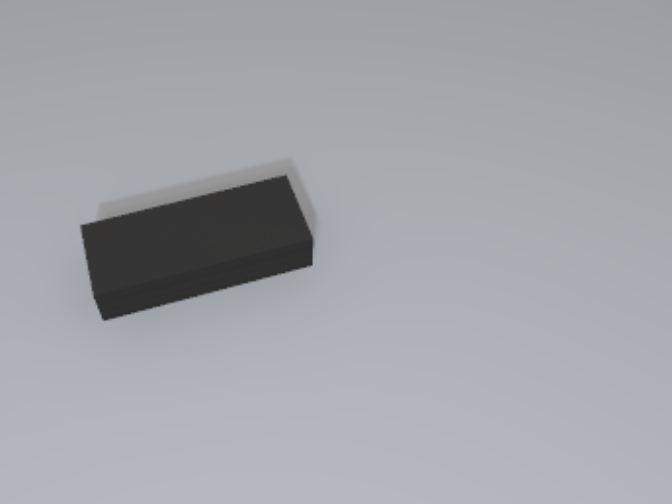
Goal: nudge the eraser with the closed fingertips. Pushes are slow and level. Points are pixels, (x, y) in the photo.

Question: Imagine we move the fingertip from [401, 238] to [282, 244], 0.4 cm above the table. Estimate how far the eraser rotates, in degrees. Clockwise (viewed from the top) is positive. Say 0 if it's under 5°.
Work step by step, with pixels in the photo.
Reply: In the photo, it goes mostly left.
The center of mass is at [197, 245].
The push's line passes through the center of mass.
Pushing left, through the center of mass, slides it with almost no turn.
Answer: 0
